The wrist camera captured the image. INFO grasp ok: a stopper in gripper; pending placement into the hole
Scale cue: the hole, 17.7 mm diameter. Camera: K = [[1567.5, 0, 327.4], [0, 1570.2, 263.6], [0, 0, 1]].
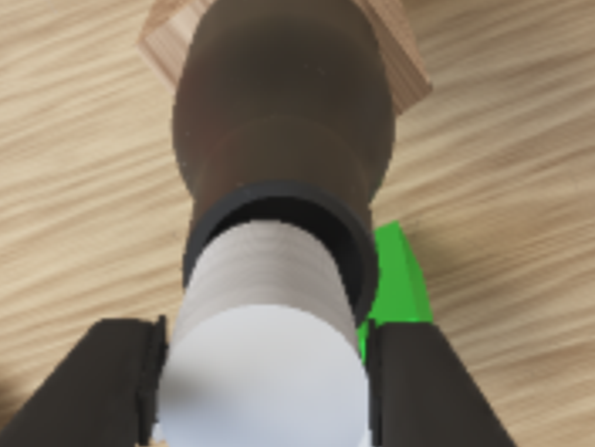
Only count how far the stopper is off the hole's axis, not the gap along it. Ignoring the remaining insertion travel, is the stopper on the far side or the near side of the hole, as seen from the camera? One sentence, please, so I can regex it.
It is on the near side.
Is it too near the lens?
Yes
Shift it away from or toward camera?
Away
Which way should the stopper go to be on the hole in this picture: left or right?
right
